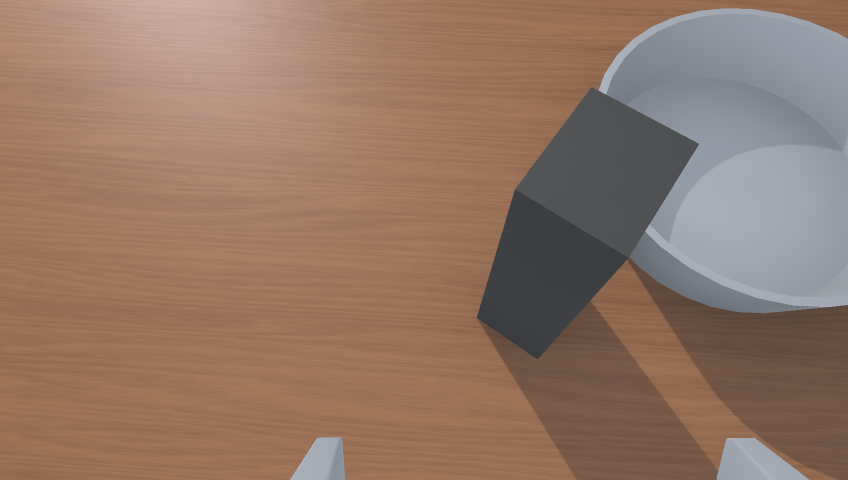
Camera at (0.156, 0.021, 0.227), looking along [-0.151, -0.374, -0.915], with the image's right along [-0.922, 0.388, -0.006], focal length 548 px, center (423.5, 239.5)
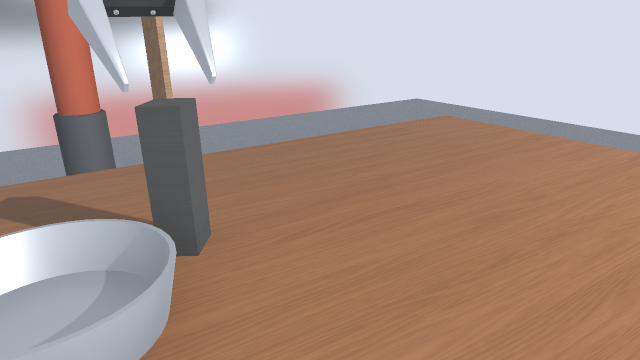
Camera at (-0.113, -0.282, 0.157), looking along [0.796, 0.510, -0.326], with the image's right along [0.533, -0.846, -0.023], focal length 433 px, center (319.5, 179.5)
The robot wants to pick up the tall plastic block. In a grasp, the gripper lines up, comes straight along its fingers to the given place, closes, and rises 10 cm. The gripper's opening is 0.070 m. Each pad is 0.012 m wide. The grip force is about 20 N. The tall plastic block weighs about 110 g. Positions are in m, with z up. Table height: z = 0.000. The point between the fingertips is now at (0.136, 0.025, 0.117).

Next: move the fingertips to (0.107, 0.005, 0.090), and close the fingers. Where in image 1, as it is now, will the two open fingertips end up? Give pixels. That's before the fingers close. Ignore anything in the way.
(442, 333) and (719, 333)

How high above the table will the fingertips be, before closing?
0.090 m

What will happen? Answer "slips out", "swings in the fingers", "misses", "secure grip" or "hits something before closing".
misses
